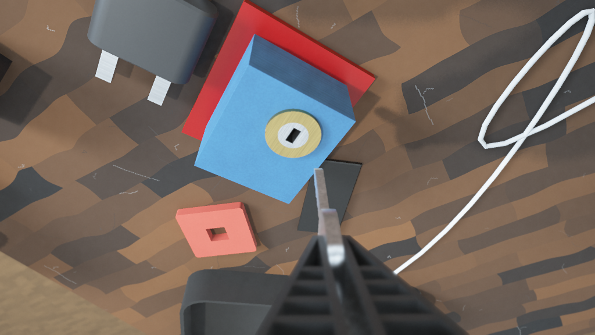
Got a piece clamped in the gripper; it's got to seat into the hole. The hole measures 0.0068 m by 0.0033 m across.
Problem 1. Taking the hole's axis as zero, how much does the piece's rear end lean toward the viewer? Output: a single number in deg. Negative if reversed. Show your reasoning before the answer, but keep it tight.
If it were straight, the piece would be seen about 40° from end-on
It's seen about 43° from end-on
Its rear end leans 43 - 40 = 3° away from the viewer, so its tip points toward the viewer
So: -3

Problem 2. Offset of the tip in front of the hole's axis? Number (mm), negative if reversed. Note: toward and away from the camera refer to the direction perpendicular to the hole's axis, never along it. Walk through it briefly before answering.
Tip at (317, 170), hole at (293, 135)
Gap along the axis ≈ 27.8 mm
Pushed straight in, it lands at (313, 123)
Its miss has a component of 11.3 px toward the viewer
Scale that way ≈ 2.16 px/mm
Offset = 11.3 / 2.16 = 5.2 mm
So: +5.2

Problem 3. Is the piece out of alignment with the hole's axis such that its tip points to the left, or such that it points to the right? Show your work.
Tip at (317, 170)
30 mm back along its center line: (328, 247)
If it were straight, that would be at (324, 243)
The difference has a component of 3.8 px to the right
At about 3.78 px/mm, that's 3.8 / 3.78 = 1.0 mm
Its rear end leans asin(1.0 / 30) = 2° that way, so its tip points to the left
So: Left

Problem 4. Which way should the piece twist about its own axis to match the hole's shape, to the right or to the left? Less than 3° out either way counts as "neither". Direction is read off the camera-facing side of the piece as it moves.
Right
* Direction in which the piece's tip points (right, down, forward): [-0.05, -0.68, 0.74]
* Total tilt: 4°
